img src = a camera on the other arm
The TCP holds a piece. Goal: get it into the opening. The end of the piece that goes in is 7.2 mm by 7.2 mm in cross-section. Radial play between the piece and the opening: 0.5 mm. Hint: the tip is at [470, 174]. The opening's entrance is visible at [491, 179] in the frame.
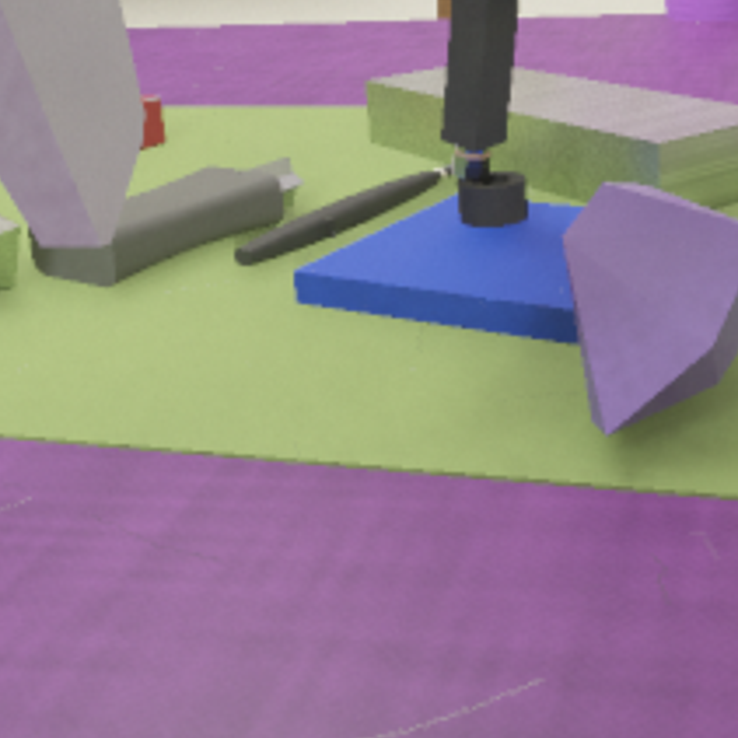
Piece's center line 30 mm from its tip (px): [483, 33]
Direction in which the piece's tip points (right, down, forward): [-0.10, 0.92, 0.37]

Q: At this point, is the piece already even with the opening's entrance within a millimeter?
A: Yes
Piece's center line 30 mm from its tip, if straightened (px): [461, 28]
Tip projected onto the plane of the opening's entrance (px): [470, 178]

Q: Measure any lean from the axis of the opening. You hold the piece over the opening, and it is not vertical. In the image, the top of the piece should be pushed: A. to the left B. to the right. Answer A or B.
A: A

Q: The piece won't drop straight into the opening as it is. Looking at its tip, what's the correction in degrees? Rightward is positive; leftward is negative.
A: +8.2°

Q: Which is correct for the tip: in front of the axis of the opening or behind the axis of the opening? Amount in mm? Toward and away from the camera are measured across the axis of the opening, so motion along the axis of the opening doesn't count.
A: Can't tell exactly from this view: somewhere between 6.0 mm in front and 7.0 mm behind. I'd look again from closer, or from another side.

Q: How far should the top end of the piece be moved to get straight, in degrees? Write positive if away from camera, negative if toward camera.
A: +8.2°
